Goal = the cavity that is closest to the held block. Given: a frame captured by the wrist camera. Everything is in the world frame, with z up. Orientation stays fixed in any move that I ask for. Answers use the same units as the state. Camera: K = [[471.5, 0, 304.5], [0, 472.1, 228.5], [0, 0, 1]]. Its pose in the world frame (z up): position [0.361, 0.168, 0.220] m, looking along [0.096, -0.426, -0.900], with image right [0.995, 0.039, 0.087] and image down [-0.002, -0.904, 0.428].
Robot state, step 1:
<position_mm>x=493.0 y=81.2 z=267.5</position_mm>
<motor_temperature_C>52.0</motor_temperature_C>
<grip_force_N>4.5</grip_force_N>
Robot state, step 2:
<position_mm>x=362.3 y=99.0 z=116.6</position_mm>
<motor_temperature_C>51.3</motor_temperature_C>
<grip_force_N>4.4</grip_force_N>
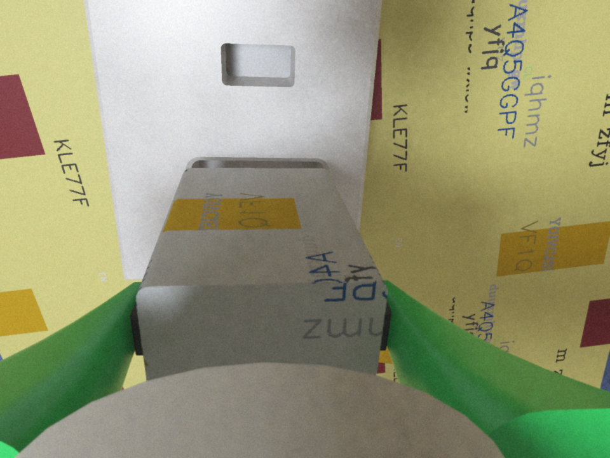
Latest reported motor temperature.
51.3 C
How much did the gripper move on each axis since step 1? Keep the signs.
x=-130.7 y=17.8 z=-150.9
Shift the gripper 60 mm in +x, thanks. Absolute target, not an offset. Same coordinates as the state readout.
x=422.3 y=99.0 z=116.6
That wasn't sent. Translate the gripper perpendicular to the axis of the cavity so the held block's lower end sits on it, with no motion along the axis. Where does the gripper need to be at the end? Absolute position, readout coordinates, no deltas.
x=362.7 y=94.0 z=116.6
